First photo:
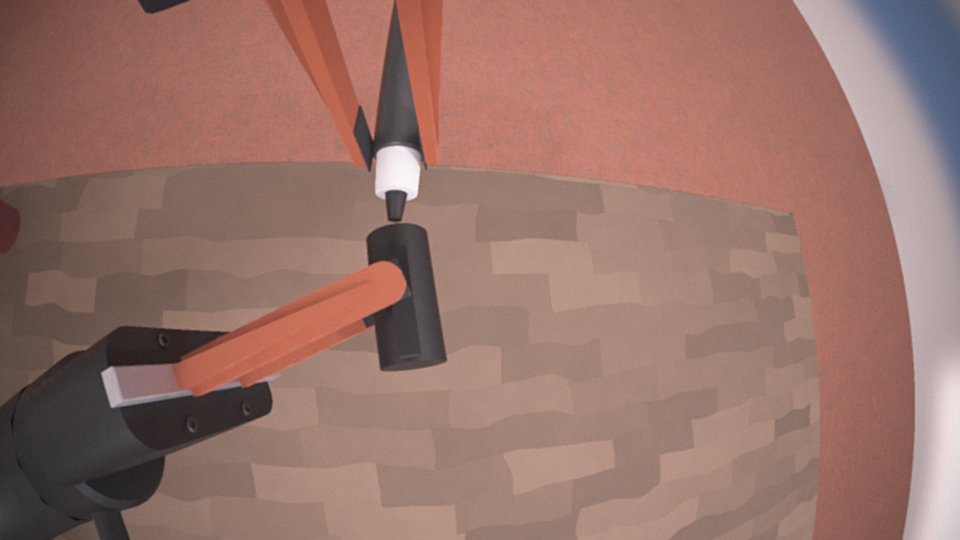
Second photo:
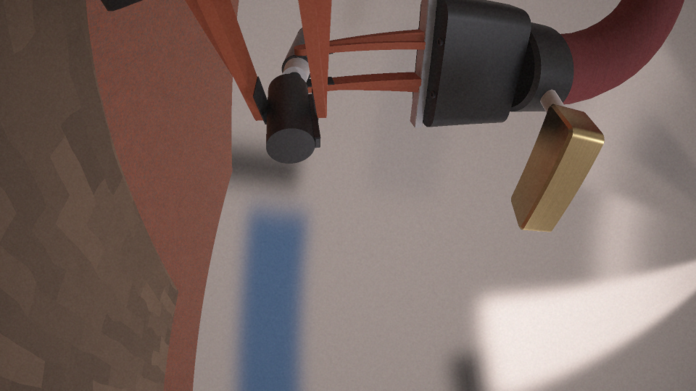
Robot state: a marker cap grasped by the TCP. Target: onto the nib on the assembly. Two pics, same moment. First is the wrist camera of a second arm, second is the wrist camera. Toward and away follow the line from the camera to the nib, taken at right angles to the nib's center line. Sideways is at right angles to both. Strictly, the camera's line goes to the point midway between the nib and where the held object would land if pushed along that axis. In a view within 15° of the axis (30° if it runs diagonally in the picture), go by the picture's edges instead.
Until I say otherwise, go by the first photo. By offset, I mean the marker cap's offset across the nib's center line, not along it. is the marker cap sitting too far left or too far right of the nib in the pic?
too far right

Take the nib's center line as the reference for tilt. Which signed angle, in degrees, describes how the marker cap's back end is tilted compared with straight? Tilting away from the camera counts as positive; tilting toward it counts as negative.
-10°

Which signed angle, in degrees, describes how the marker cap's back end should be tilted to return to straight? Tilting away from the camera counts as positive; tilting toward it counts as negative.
+10°

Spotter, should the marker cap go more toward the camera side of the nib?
Yes

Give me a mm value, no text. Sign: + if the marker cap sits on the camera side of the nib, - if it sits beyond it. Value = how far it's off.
-1.5

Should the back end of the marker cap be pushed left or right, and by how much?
Left, 8°

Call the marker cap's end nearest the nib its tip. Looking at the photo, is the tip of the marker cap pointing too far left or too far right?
It's pointing too far left.
